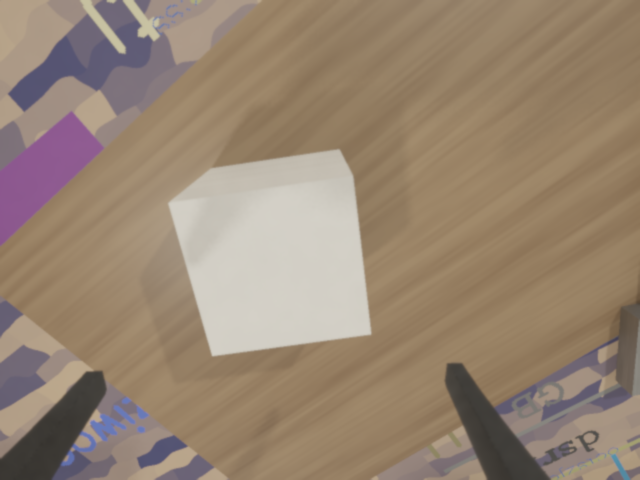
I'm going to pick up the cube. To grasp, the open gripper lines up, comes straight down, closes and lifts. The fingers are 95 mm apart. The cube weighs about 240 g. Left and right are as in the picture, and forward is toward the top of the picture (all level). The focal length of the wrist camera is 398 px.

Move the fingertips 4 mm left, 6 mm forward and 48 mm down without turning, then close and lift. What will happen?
It's held firmly, and lifts cleanly.

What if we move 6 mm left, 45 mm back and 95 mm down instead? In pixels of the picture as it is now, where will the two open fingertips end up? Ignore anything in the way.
(194, 327) and (369, 323)

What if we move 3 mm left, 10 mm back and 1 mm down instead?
(101, 404) and (429, 396)

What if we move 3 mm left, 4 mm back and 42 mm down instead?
(150, 314) and (400, 309)

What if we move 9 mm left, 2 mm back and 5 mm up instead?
(63, 402) and (419, 393)

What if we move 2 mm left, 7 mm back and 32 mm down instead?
(146, 334) and (409, 328)

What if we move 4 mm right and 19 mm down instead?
(145, 339) and (439, 333)

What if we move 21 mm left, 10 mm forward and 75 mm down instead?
(133, 248) and (348, 244)
